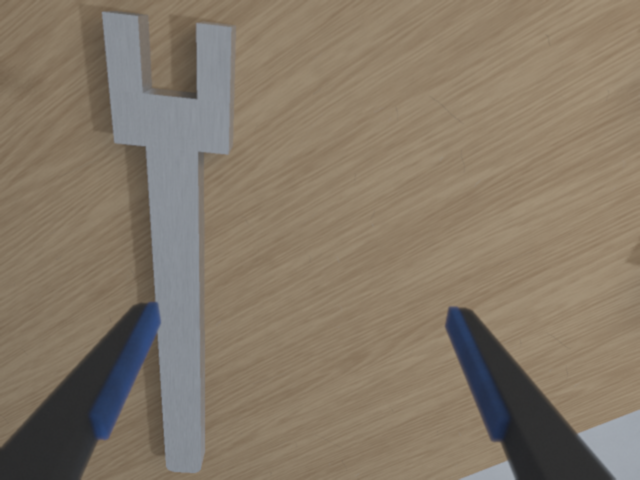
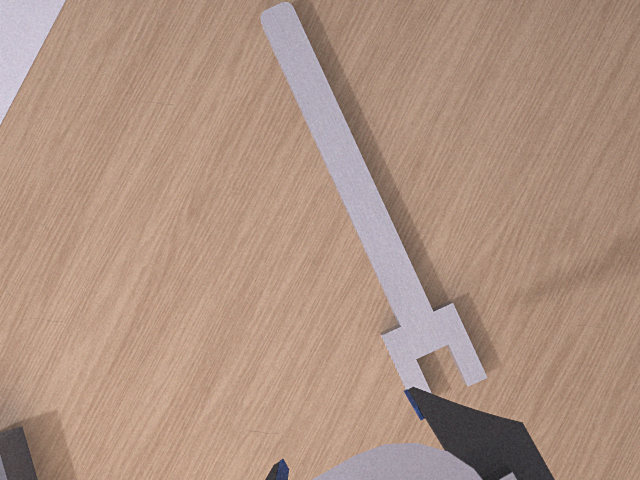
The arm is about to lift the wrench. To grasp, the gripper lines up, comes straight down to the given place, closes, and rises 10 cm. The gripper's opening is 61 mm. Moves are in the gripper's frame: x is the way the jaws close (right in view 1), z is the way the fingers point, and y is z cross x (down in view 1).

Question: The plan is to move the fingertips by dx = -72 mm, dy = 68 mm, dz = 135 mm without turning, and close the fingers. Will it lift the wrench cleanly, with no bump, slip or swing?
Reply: Yes.

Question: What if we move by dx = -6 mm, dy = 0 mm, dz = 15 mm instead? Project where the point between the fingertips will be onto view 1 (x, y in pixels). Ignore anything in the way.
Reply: (281, 276)

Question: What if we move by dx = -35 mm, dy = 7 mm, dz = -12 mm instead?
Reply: (123, 379)

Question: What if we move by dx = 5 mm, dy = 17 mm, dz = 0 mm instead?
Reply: (324, 375)
